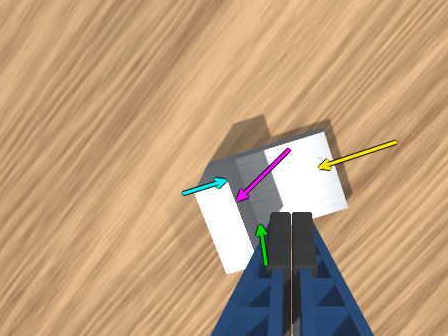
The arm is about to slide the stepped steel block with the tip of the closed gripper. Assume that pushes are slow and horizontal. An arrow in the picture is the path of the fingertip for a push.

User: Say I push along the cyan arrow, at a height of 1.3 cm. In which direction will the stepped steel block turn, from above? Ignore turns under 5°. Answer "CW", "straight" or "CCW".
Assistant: CW
